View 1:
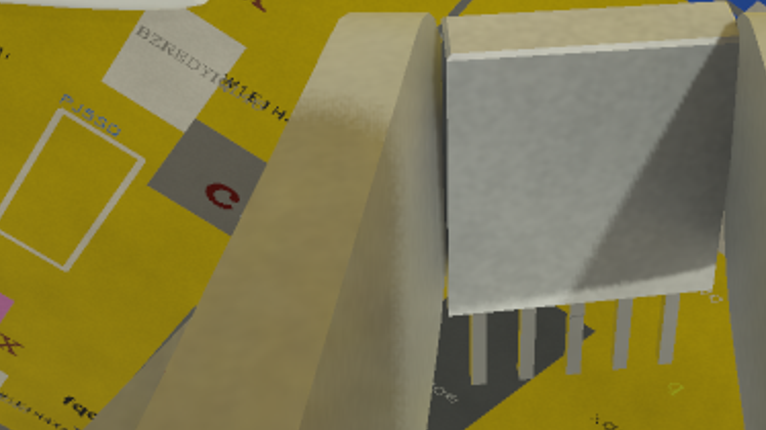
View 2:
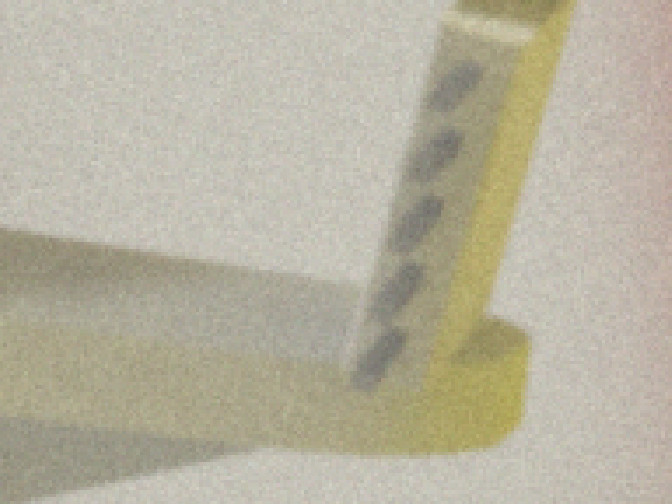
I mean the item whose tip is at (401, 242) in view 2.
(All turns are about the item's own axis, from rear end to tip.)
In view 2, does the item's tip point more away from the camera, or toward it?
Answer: Toward

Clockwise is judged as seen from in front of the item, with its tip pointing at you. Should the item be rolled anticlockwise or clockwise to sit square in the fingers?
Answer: Anticlockwise

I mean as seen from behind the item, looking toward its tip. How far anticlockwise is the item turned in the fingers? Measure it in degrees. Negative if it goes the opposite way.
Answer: +10

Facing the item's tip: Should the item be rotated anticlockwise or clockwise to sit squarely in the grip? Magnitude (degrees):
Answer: Anticlockwise, 10°
